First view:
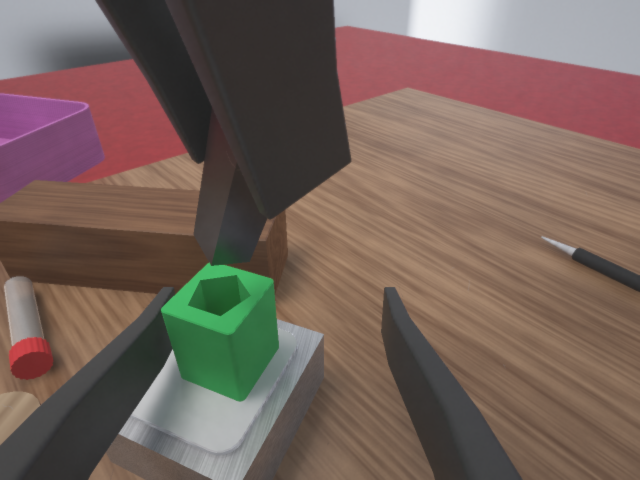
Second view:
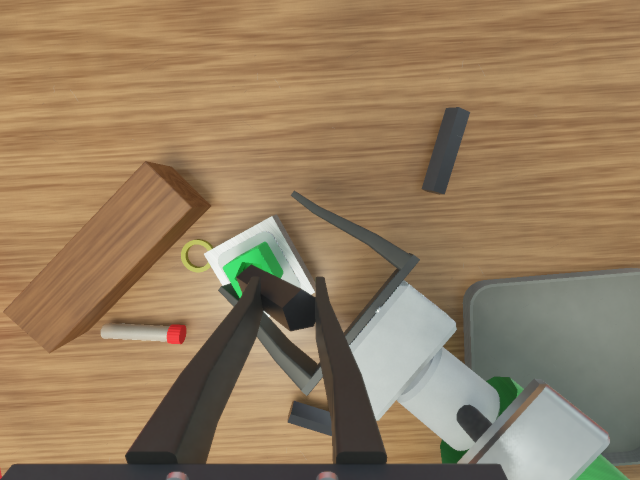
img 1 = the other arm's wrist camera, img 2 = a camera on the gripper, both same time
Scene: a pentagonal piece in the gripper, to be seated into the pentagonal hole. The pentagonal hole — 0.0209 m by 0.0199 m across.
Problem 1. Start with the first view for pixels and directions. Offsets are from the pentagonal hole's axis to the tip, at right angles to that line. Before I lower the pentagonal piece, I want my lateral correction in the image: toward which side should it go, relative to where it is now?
The left.
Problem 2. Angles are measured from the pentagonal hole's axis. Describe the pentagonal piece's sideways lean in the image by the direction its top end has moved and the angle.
Right, 11°
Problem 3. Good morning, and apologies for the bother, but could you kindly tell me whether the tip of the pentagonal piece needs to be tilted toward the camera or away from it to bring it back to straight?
Toward
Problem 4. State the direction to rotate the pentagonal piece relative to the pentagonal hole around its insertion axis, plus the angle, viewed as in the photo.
counterclockwise, 29°
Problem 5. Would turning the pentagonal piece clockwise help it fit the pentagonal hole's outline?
No.
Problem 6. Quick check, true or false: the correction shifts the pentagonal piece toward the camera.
False
